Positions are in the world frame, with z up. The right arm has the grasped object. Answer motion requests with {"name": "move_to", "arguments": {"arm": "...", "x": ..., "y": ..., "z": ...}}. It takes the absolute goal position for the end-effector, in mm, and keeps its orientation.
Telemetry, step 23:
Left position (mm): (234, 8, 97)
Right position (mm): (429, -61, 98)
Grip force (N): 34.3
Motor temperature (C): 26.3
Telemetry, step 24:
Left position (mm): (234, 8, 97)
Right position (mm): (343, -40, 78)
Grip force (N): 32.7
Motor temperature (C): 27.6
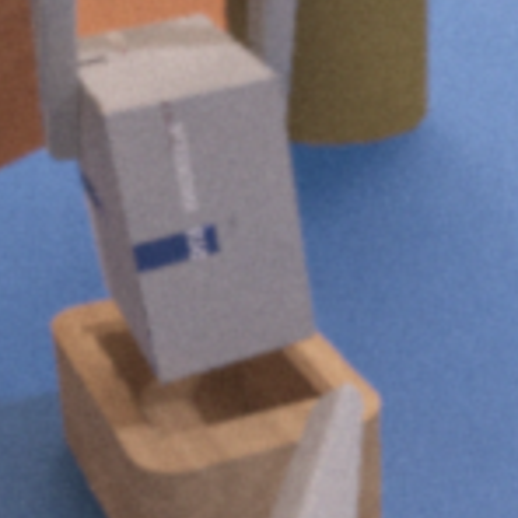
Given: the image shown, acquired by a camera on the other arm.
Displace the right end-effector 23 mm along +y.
{"name": "move_to", "arguments": {"arm": "right", "x": 343, "y": -17, "z": 78}}
